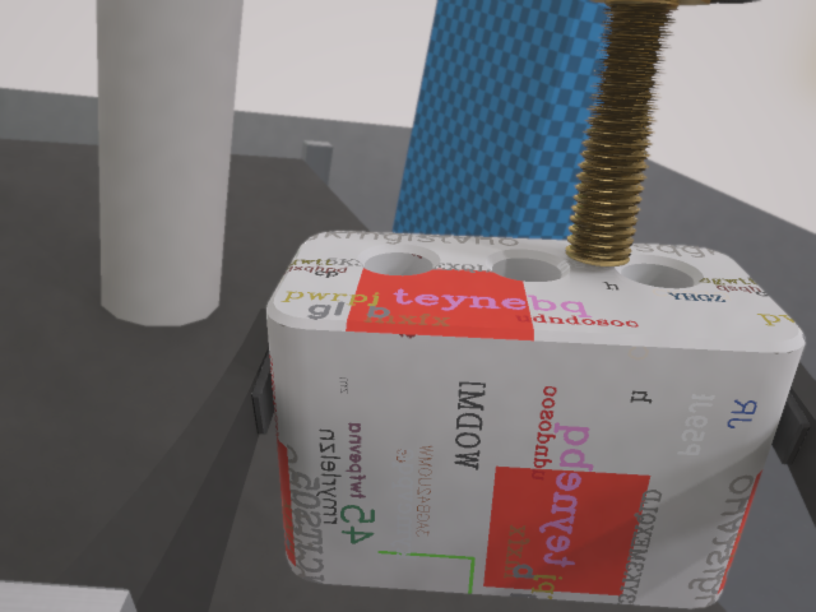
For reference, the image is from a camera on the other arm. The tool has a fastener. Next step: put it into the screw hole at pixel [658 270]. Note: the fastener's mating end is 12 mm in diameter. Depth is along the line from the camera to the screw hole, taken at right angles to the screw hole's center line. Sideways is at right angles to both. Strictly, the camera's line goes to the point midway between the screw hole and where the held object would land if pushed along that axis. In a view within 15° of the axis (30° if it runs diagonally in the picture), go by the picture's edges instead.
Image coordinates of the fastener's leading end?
[596, 257]
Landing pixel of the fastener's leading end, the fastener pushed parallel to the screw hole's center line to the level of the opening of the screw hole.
[595, 265]
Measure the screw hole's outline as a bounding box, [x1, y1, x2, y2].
[622, 257, 695, 285]
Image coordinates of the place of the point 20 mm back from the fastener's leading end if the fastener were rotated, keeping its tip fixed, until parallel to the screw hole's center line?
[614, 148]
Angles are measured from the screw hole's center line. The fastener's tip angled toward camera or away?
toward
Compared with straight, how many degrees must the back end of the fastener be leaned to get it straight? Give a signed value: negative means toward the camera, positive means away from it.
-6°
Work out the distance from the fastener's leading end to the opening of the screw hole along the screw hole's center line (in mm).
1.5
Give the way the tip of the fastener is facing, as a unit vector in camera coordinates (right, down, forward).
[-0.06, 0.93, 0.36]
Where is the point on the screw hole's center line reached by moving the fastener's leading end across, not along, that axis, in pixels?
[659, 263]
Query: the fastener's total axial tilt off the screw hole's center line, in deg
6
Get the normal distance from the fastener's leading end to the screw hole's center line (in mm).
11.1
